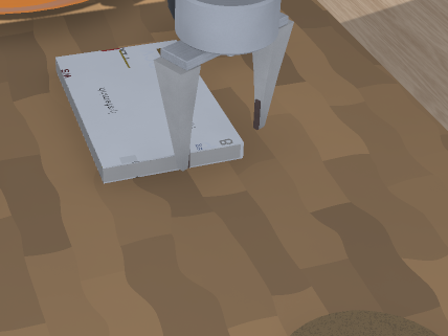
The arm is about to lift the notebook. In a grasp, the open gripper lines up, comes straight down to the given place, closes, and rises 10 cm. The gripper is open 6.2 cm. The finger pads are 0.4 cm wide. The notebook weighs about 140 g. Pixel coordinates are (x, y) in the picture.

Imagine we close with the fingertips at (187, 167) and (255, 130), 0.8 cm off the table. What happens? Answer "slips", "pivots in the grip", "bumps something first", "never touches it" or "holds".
slips
